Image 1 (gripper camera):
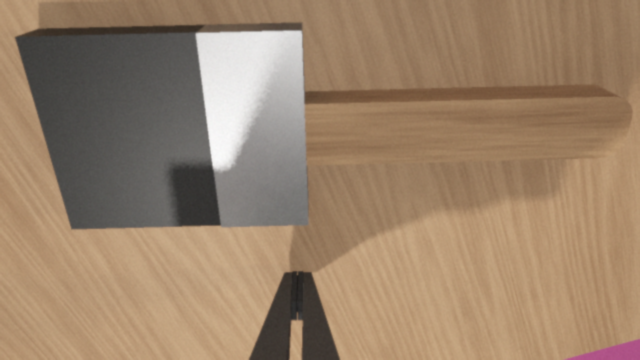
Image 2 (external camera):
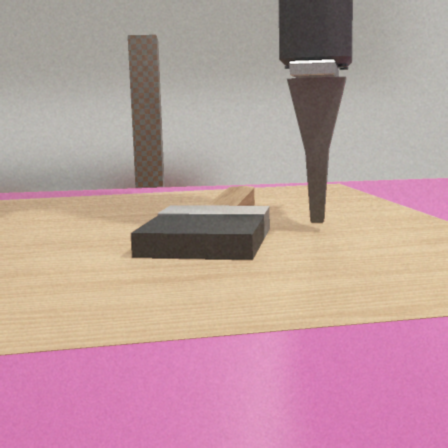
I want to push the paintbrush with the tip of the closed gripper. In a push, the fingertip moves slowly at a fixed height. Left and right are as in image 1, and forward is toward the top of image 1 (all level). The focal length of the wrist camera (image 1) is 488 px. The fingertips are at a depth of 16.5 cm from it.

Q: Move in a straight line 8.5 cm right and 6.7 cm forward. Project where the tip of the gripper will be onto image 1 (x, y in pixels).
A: (600, 81)

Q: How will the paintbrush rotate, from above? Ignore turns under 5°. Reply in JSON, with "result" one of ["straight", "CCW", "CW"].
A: {"result": "CCW"}

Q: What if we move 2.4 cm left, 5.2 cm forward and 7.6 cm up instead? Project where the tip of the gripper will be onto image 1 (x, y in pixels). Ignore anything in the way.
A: (118, 324)
